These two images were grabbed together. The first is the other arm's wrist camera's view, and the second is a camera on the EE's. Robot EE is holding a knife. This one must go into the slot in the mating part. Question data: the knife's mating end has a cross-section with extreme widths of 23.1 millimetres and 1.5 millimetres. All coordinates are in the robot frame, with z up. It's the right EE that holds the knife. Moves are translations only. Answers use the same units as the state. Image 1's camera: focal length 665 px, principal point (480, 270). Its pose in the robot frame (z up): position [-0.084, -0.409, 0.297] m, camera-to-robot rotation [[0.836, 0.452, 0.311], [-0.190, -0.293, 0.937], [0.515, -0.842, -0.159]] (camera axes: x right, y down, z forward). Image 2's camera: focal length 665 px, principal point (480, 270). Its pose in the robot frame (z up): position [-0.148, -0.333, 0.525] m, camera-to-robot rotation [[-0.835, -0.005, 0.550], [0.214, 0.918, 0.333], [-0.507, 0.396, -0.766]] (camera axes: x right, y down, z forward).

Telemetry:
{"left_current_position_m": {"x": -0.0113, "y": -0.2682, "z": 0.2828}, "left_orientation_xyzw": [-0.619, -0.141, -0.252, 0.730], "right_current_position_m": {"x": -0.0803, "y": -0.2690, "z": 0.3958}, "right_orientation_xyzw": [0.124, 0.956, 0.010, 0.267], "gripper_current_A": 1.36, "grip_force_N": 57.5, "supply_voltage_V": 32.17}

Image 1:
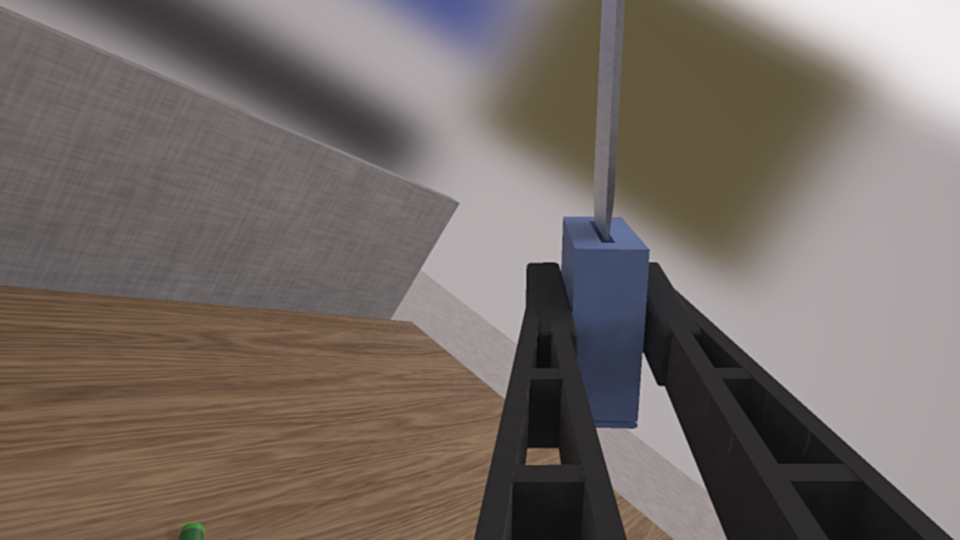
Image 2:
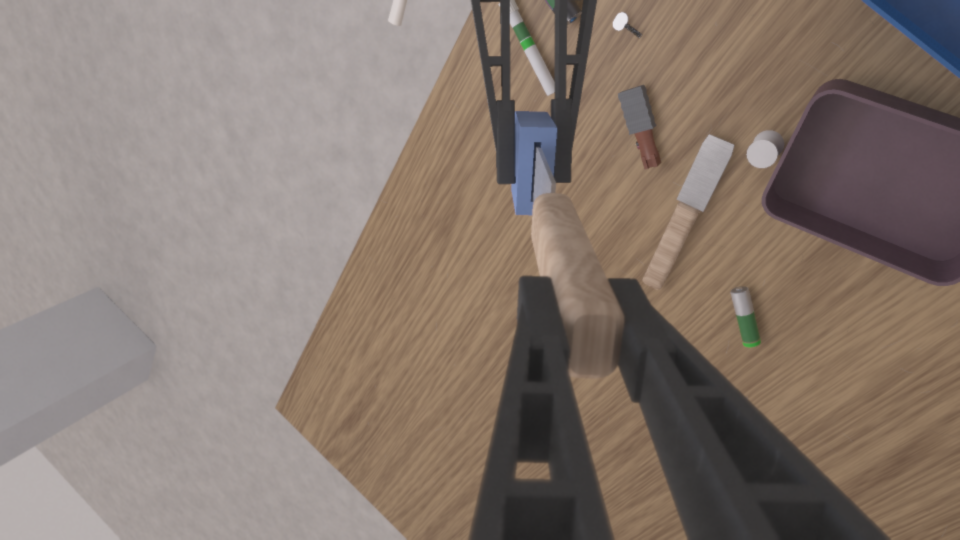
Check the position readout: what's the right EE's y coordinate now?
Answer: -0.2690 m
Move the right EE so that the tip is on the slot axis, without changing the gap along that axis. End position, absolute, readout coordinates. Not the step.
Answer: {"x": -0.0803, "y": -0.2690, "z": 0.3958}
